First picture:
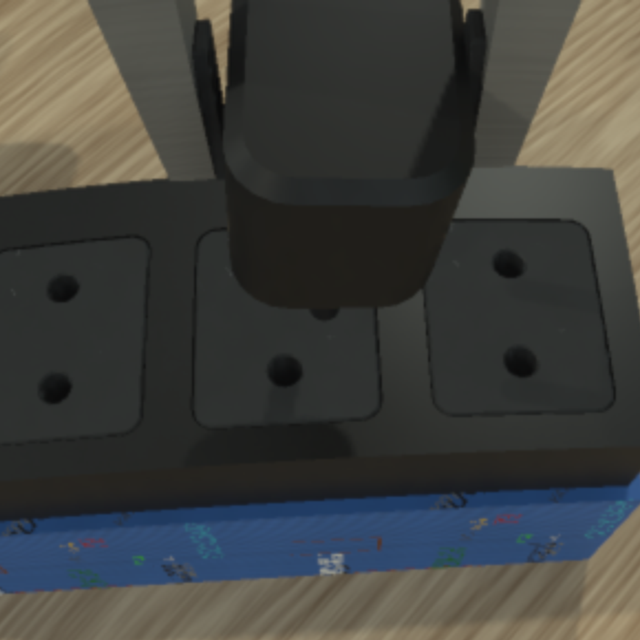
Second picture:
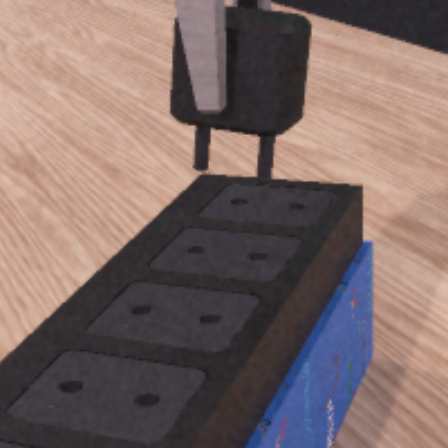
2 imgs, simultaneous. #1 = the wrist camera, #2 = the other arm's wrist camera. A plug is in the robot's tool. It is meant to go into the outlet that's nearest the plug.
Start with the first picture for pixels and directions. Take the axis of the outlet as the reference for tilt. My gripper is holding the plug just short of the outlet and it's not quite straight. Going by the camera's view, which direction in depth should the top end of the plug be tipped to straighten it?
Away from the camera
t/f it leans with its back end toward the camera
true
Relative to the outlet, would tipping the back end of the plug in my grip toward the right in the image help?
No
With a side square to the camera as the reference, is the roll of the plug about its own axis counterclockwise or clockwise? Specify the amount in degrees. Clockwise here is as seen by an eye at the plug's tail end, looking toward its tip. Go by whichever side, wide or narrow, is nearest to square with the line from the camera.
counterclockwise, 8°
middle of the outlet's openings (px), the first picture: (284, 318)
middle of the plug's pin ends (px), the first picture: (322, 249)
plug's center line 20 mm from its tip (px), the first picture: (332, 179)
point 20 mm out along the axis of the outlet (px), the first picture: (277, 254)
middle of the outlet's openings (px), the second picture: (226, 252)
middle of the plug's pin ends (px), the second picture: (231, 175)
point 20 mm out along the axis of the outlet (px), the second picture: (223, 186)
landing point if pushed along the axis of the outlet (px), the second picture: (235, 243)
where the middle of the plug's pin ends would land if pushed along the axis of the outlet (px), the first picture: (325, 318)
